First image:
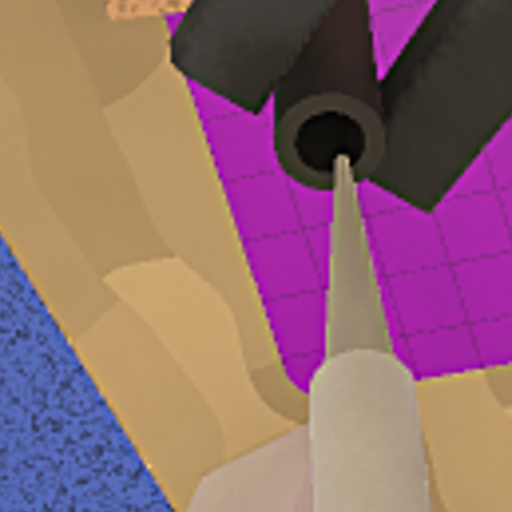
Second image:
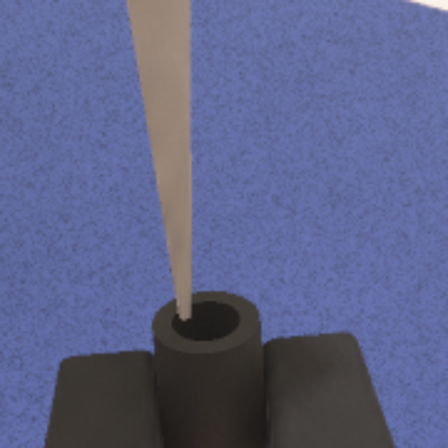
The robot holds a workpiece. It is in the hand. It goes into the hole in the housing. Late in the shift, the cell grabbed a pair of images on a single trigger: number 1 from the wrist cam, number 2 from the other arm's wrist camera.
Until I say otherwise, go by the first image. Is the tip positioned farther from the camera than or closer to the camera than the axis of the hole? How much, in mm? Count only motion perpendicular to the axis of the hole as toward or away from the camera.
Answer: farther, 2 mm

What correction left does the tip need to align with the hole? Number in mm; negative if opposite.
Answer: 1
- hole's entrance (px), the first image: x=330, y=142
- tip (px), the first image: x=342, y=160
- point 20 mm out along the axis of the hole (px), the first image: x=339, y=265
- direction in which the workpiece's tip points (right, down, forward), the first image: [-0.02, -0.42, 0.91]
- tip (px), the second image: x=185, y=315
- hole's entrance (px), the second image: x=206, y=320
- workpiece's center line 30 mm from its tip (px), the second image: x=160, y=14
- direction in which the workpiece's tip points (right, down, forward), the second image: [0.07, 0.96, 0.27]
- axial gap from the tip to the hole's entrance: 0 mm
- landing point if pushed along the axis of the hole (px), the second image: x=185, y=317
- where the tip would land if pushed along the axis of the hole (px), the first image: x=342, y=159
